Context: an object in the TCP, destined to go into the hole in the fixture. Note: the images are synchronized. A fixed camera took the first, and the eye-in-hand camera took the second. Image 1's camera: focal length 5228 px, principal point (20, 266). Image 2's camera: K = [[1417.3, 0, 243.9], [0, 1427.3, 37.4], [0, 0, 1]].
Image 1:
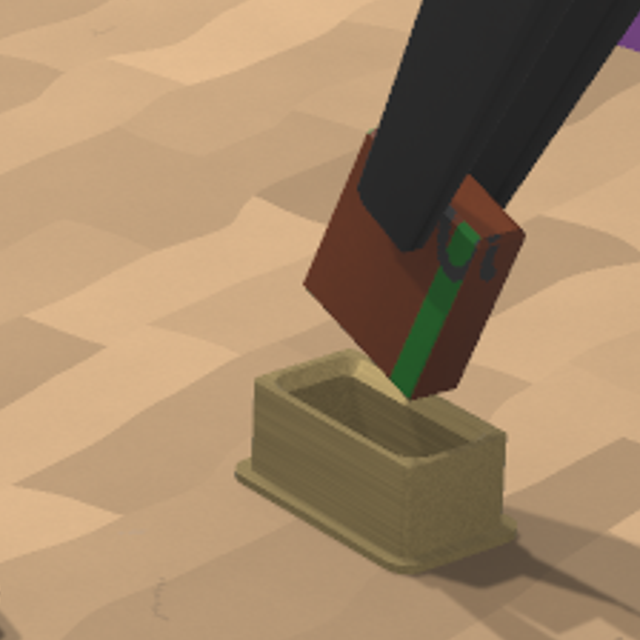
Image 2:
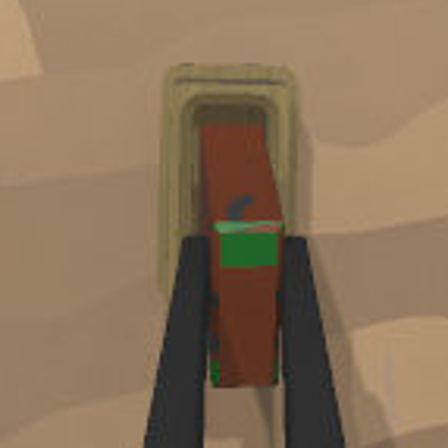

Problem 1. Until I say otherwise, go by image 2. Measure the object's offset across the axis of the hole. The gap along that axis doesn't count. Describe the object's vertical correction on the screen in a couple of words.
Move it down
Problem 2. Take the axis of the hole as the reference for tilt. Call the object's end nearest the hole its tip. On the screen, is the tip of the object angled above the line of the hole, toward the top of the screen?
Yes
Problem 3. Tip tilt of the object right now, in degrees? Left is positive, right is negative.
+4°
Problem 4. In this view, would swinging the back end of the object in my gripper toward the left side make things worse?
No
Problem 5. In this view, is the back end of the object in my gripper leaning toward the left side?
No
